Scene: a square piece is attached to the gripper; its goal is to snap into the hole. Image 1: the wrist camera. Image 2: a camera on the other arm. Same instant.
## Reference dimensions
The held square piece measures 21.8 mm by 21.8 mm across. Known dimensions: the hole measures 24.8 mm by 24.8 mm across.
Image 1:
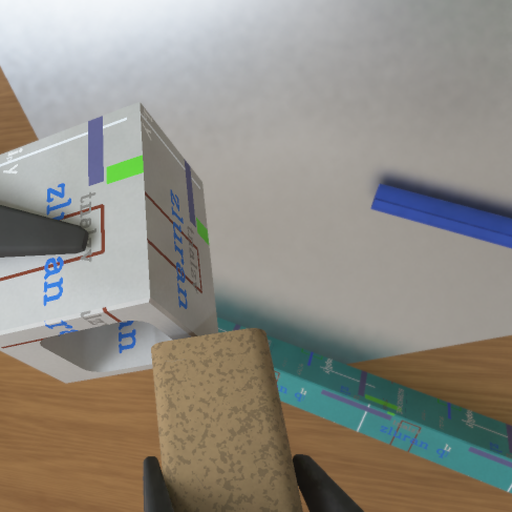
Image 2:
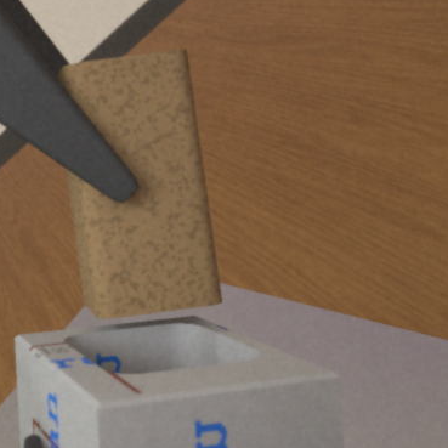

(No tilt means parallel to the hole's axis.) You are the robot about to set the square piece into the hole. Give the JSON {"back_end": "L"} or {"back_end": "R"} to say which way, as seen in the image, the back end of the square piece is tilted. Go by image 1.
{"back_end": "R"}
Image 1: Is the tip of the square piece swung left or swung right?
It's swung left.
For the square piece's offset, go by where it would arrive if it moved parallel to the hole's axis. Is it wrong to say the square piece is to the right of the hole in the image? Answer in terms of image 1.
No
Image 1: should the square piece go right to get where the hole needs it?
no
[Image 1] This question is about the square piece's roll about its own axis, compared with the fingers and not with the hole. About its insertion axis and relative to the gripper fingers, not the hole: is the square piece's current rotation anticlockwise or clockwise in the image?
anticlockwise
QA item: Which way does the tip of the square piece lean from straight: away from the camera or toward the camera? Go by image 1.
The tip leans 5° away from the camera.
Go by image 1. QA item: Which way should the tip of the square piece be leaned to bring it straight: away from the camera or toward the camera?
The tip should be leaned 5° toward the camera.
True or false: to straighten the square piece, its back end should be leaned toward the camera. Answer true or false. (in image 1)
false
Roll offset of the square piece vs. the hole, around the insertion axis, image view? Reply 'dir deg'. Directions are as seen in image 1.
cw 13
